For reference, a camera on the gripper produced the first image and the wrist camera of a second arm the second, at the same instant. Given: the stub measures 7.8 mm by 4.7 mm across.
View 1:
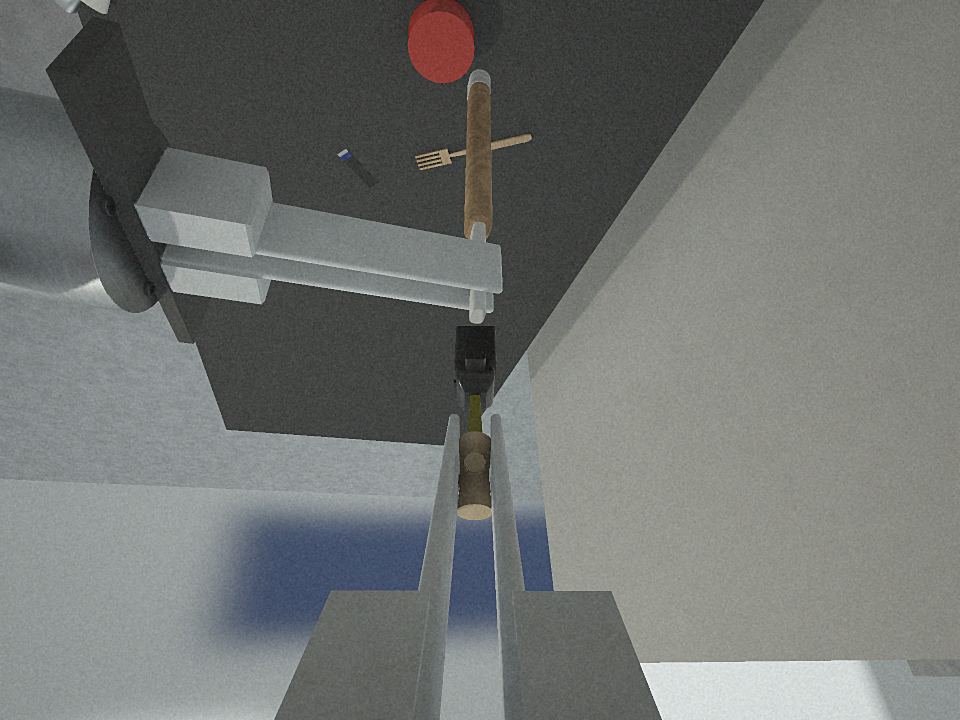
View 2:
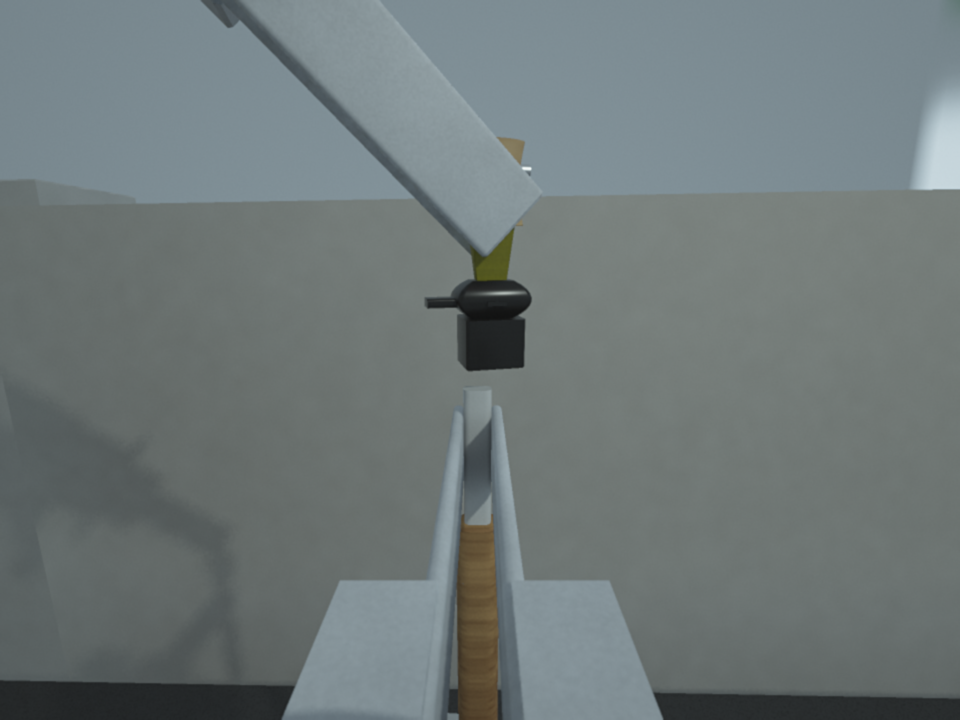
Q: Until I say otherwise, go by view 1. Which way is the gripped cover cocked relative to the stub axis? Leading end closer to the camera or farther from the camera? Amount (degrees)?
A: 0.1 deg closer
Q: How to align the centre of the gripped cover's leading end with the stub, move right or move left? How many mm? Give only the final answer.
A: 0.6 mm right
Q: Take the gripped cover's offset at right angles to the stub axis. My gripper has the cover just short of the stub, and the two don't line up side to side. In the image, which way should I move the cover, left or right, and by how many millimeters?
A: Right, 0.6 mm
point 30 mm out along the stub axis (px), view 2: (477, 278)
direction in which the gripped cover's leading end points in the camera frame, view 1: [0.00, -0.85, 0.53]
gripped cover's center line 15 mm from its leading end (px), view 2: (490, 309)
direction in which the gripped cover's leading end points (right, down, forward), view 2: [0.00, 0.97, 0.24]
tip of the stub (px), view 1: (477, 316)
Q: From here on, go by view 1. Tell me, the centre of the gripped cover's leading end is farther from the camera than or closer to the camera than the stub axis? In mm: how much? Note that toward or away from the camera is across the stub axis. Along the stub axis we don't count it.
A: 3.4 mm farther
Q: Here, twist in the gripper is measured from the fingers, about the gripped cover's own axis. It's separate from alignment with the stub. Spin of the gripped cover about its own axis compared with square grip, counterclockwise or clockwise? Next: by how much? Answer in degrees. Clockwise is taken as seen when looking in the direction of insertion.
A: 0.0 deg
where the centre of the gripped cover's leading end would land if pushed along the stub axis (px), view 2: (489, 388)
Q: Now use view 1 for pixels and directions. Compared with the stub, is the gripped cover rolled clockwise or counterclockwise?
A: counterclockwise
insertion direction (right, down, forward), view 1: [0.00, -0.85, 0.53]
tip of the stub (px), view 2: (477, 388)
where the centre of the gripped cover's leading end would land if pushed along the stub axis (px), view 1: (475, 322)
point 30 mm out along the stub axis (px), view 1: (477, 397)
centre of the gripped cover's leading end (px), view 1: (475, 339)
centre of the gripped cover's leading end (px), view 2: (489, 364)
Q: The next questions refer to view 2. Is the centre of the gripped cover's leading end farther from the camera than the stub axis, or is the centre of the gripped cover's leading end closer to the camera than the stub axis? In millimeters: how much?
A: 0.3 mm farther
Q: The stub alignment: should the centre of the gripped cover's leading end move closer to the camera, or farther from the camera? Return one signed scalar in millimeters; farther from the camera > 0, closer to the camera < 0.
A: -0.3
